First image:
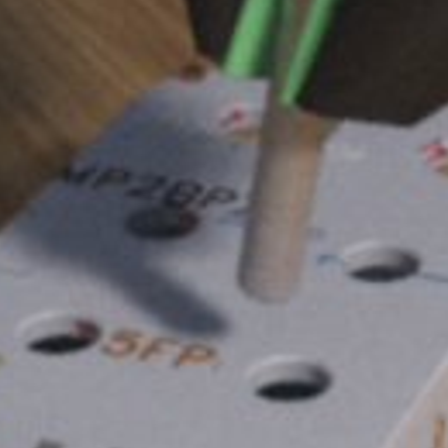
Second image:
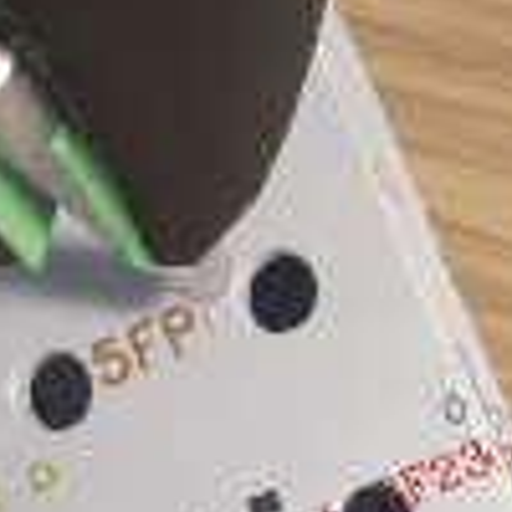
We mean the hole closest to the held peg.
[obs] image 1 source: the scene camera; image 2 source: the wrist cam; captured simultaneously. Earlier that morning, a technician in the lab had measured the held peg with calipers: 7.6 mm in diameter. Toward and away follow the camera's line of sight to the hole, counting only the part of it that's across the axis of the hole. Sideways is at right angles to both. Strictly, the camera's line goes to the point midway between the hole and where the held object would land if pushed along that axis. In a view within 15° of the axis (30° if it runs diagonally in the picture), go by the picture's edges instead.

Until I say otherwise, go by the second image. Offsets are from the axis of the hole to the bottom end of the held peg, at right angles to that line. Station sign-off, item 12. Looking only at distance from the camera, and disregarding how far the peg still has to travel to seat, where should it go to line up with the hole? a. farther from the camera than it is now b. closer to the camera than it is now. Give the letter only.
b
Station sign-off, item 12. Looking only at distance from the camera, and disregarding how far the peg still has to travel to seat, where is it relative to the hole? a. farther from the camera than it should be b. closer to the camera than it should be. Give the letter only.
a
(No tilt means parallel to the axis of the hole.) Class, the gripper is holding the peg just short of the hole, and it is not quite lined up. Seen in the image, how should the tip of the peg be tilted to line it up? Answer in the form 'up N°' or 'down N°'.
up 9°
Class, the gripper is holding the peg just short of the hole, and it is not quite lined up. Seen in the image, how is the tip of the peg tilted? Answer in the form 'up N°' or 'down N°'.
down 9°
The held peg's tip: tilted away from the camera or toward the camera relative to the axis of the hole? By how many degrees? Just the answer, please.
Away, 5 degrees
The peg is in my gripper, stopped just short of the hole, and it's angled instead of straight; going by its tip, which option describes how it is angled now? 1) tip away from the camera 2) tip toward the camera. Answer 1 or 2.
1
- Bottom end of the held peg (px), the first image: (265, 290)
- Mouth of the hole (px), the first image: (289, 378)
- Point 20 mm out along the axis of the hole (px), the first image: (285, 232)
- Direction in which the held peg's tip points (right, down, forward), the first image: [-0.20, 0.77, 0.61]
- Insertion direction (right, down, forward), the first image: [-0.02, 0.79, 0.62]
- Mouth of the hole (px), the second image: (275, 291)
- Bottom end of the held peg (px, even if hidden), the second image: (203, 273)
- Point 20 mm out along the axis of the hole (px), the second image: (196, 259)
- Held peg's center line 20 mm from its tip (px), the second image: (132, 211)
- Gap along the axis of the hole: 11 mm
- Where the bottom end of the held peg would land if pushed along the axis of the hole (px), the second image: (244, 289)
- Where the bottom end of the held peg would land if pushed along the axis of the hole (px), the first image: (268, 366)
